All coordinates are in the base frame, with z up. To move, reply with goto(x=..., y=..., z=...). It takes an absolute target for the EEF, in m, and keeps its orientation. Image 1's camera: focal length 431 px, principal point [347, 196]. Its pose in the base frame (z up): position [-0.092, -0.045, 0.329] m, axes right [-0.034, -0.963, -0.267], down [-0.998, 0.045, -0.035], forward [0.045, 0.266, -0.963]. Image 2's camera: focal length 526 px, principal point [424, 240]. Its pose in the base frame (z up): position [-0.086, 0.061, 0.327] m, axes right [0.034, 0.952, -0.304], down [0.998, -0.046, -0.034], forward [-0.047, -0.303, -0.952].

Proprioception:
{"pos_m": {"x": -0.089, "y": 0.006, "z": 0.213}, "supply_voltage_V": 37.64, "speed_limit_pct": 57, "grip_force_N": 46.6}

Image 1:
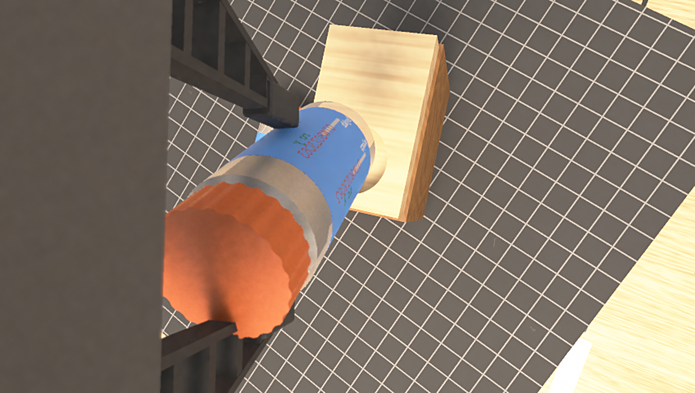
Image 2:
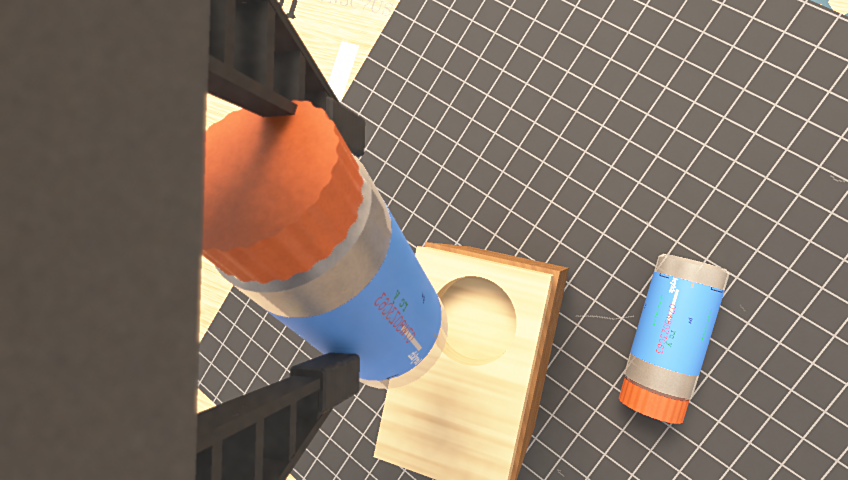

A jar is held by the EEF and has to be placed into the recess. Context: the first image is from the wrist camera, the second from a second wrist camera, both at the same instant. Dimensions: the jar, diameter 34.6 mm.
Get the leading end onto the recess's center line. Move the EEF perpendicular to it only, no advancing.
goto(x=-0.085, y=0.015, z=0.213)
